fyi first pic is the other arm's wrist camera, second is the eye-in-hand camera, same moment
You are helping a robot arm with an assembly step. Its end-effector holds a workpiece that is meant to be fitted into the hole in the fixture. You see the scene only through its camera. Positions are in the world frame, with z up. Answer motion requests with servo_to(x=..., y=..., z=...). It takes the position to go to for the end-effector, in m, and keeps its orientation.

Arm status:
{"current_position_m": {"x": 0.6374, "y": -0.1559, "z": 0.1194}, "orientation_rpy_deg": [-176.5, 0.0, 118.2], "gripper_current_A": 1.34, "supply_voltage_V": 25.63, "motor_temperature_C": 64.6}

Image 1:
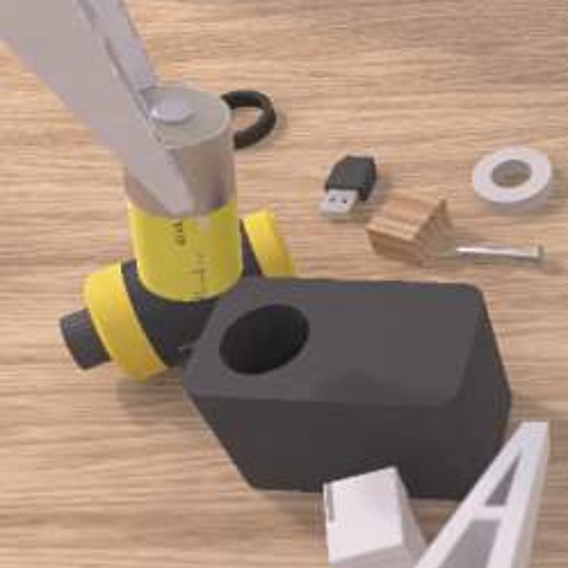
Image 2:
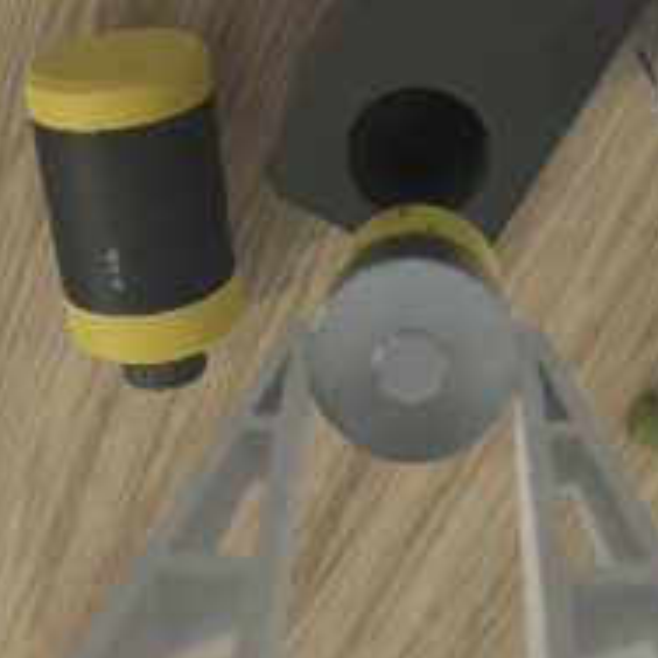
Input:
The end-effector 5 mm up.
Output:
servo_to(x=0.6374, y=-0.1559, z=0.1244)

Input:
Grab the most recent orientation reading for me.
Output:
[-176.5, 0.0, 118.2]
